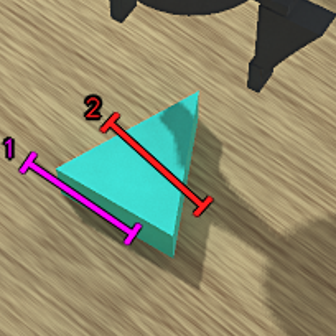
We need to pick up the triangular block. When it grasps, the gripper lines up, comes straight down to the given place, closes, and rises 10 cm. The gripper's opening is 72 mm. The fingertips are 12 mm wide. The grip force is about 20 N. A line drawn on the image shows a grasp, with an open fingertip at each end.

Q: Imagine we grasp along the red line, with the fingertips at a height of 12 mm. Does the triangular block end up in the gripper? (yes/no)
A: yes
